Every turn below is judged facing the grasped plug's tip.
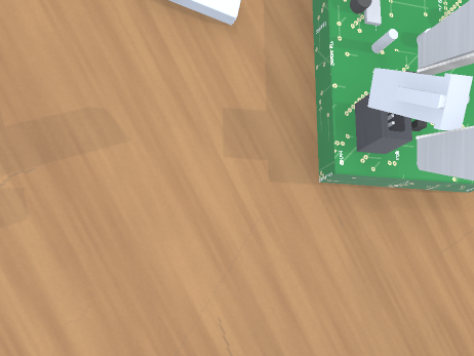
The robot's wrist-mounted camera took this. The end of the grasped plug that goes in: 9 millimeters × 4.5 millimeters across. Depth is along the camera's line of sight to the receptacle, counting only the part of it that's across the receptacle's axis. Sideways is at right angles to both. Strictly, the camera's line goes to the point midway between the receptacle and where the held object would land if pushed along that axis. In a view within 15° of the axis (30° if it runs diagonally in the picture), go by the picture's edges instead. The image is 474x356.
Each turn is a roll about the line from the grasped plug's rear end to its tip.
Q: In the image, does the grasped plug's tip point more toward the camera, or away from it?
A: away
